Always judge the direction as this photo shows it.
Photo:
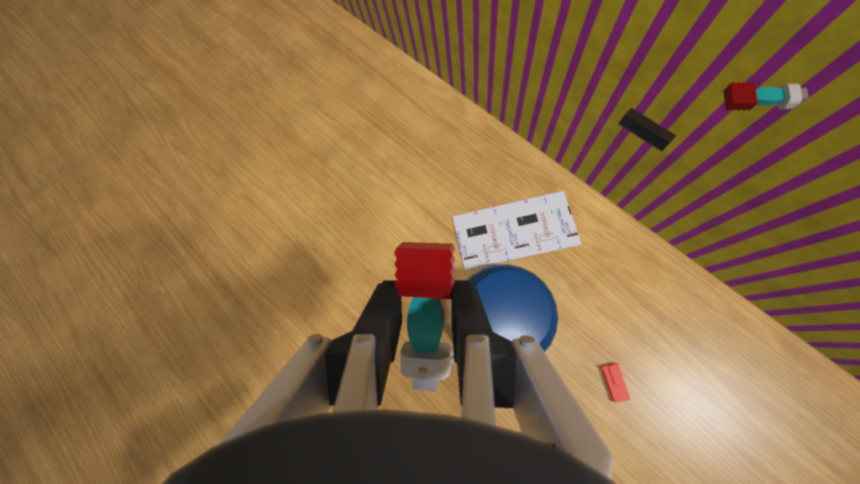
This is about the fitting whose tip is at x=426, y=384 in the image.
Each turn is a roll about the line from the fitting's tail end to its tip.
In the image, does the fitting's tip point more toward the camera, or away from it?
away
